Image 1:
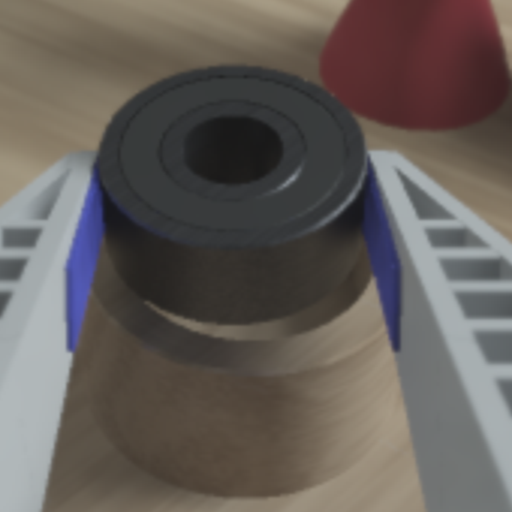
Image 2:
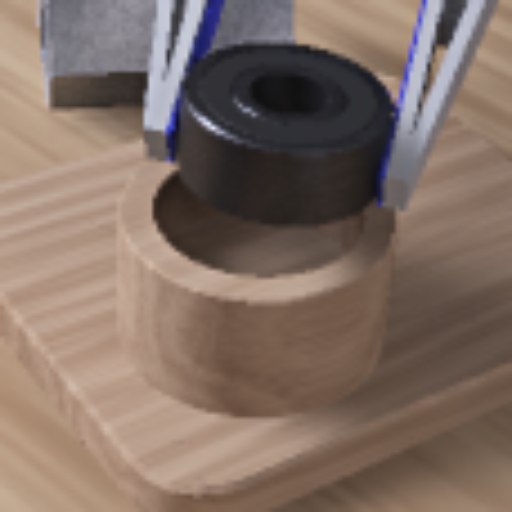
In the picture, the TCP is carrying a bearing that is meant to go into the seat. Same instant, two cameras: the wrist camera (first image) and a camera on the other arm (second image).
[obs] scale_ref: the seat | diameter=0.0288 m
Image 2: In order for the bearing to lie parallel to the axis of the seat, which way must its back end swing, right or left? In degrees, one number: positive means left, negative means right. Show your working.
Bottom at [279, 166]
10 mm back along its center line: [288, 103]
If it were straight, that would be at [284, 104]
The difference has a component of 4.0 px right
At about 7.63 px/mm, that's 4.0 / 7.63 = 0.5 mm
Its back end leans asin(0.5 / 10) = 3° that way, so its bottom points left
=> 3
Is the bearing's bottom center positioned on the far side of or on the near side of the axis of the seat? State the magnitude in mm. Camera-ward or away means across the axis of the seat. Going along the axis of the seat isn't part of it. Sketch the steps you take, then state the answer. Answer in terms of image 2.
Image 2: bottom at [279, 166], seat at [259, 210]
Image 1: bottom at [233, 226], seat at [248, 245]
Let g be the gap along the axis, d the offset away from image 2's camera, and s the offset to the right in image 2
s ≈ 2.3 mm
In image 2 it looks 6.1 mm out along the axis: 0.8 g + 0.6 d = 6.1
In image 1 it looks 1.9 mm out along the axis: 0.72 g - 0.67 d - 0.15 s = 1.9
Solving: g = 5.6 mm, d = 2.7 mm
=> 2.7 mm to the far side
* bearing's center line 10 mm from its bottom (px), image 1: [232, 159]
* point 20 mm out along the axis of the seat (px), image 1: [255, 105]
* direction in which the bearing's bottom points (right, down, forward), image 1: [0.01, 0.76, 0.65]
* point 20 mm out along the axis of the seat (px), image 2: [267, 85]
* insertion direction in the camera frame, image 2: [-0.08, 0.79, 0.60]
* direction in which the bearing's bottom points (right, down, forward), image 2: [-0.13, 0.81, 0.57]
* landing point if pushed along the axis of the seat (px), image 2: [277, 200]
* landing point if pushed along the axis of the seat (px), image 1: [232, 263]
